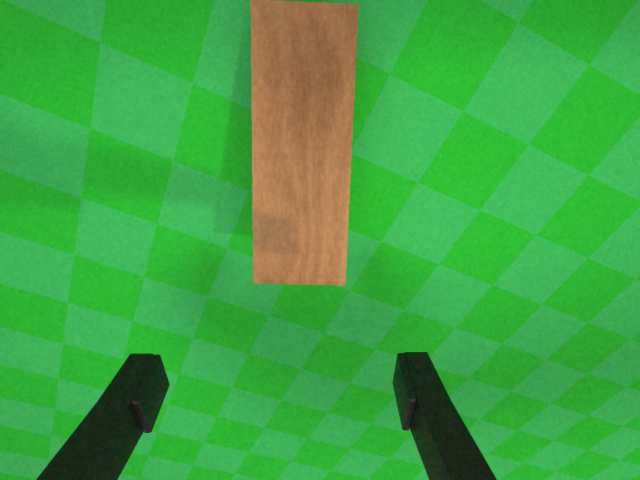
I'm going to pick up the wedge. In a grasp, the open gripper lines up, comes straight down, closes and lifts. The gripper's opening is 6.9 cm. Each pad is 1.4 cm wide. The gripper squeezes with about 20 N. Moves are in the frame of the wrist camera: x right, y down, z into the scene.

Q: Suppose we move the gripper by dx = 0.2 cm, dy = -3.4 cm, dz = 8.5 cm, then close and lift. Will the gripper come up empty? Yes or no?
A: No

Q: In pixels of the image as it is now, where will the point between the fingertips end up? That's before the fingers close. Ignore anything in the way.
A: [302, 248]

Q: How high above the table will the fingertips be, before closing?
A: 1.0 cm

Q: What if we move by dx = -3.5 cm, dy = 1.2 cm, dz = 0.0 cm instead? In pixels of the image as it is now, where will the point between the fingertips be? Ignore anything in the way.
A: [164, 407]

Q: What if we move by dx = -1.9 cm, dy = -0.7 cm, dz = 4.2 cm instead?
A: [245, 316]
